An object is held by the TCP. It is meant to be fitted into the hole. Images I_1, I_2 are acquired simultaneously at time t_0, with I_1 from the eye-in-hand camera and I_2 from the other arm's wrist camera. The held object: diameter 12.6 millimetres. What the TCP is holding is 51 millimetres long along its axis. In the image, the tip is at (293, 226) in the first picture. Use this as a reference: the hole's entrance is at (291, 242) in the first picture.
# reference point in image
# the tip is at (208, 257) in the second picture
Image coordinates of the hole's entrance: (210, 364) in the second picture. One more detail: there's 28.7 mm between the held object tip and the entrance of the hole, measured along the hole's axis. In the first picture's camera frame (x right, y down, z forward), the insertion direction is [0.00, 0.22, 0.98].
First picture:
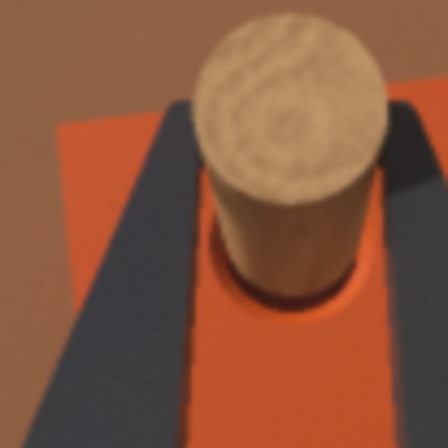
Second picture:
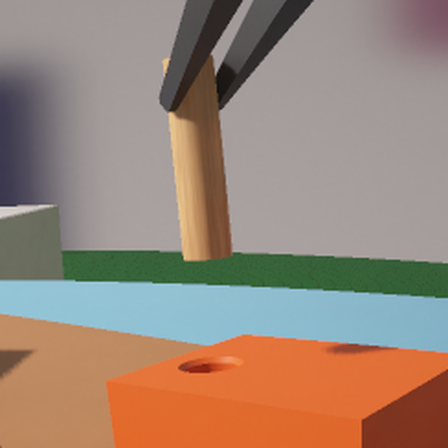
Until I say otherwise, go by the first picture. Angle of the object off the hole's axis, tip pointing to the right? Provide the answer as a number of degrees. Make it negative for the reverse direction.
0

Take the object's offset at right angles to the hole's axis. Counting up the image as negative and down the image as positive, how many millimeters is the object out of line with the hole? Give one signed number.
+3 mm

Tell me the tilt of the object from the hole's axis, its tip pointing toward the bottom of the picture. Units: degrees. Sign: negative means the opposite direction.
-1

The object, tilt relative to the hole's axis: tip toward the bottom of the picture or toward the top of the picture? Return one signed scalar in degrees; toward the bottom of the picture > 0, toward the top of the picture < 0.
-1
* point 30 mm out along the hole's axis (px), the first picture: (291, 190)
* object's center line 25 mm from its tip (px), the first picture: (292, 178)
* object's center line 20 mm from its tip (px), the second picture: (200, 179)
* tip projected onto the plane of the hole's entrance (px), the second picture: (218, 365)
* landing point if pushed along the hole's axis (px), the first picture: (293, 271)

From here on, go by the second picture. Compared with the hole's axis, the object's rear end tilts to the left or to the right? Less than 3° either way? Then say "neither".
neither
